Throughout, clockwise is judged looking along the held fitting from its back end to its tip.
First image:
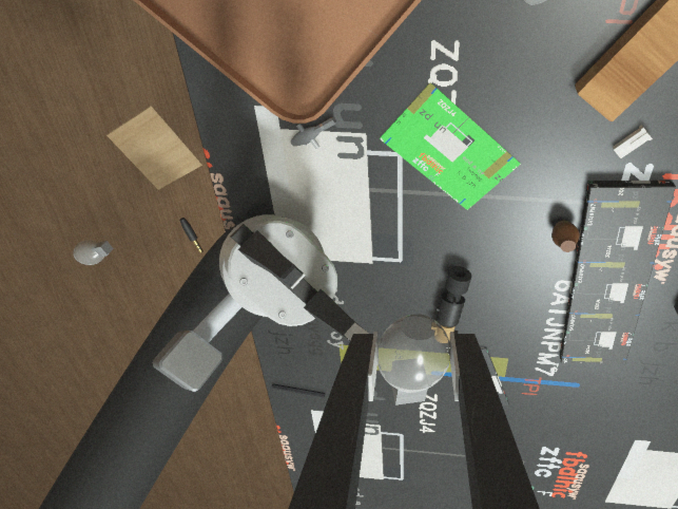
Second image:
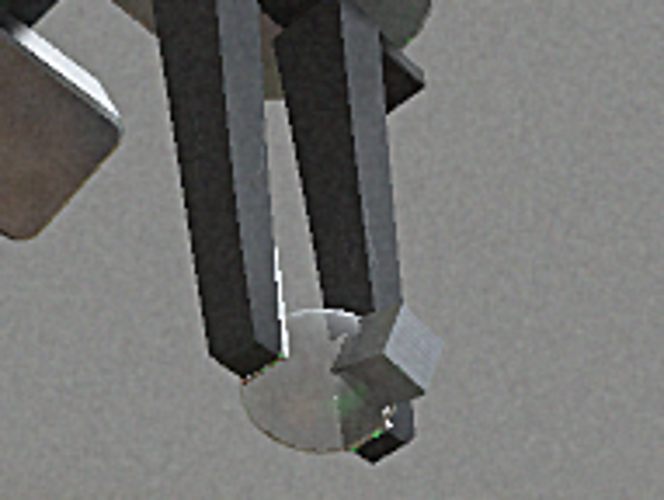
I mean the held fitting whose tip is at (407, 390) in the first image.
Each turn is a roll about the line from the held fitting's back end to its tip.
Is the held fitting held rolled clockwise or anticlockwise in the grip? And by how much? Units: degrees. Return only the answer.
anticlockwise, 12°

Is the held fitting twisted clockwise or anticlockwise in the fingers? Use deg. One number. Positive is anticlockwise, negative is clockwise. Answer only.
12
